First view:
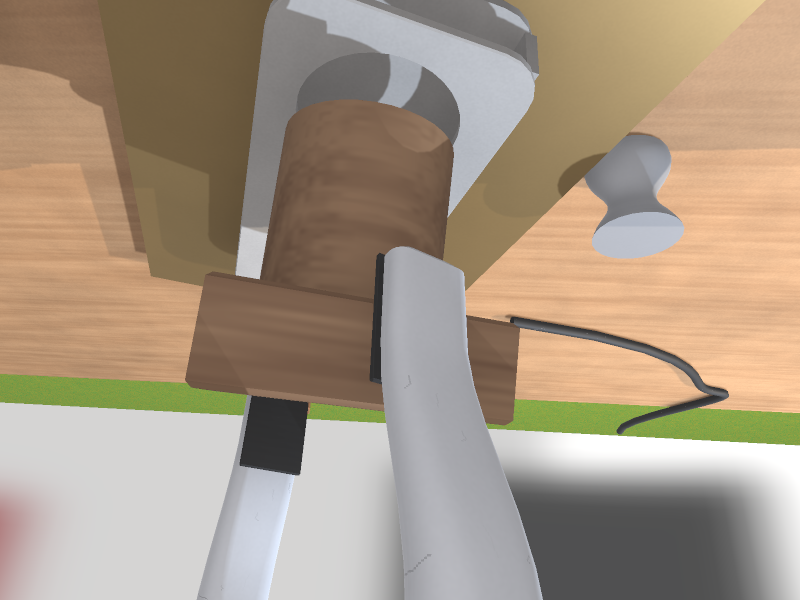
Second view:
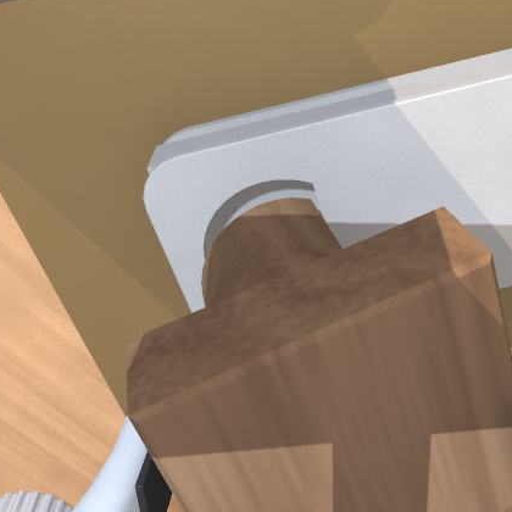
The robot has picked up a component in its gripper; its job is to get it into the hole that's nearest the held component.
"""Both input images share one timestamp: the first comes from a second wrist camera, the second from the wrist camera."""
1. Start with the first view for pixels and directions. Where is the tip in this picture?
(370, 148)
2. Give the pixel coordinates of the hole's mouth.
(377, 122)
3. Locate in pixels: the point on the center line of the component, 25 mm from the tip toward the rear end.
(356, 247)
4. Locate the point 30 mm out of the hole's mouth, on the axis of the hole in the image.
(366, 224)
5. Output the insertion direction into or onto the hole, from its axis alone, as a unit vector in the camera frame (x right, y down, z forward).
[0.07, -0.90, 0.43]
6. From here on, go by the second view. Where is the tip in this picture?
(286, 273)
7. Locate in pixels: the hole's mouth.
(285, 249)
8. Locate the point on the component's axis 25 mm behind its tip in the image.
(313, 333)
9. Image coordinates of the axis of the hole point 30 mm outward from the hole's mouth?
(283, 329)
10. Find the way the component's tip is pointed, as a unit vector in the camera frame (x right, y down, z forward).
[-0.34, -0.35, 0.87]
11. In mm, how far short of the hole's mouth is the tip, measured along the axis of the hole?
8.6 mm
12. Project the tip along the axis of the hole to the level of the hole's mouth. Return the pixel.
(286, 253)
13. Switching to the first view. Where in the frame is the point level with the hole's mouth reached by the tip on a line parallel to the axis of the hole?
(373, 121)
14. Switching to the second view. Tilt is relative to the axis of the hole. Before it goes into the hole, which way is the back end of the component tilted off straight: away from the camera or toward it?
The back end is tilted 5.6° toward the camera.
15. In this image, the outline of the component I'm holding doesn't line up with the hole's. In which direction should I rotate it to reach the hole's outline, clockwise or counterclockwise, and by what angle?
Clockwise, 1.6°.
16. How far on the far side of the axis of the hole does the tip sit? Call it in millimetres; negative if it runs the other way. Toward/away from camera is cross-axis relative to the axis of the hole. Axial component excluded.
1.1
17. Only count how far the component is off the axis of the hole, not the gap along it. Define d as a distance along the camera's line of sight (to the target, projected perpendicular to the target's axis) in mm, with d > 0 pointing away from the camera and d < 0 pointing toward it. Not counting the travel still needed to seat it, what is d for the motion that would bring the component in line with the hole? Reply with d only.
-1.1
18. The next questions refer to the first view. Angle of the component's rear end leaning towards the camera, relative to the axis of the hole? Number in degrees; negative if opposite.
-14.2
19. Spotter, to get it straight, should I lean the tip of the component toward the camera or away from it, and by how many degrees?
Away from the camera, 14.2°
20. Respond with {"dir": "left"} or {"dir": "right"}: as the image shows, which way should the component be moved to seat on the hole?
{"dir": "right"}
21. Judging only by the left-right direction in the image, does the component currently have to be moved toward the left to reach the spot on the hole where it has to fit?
No
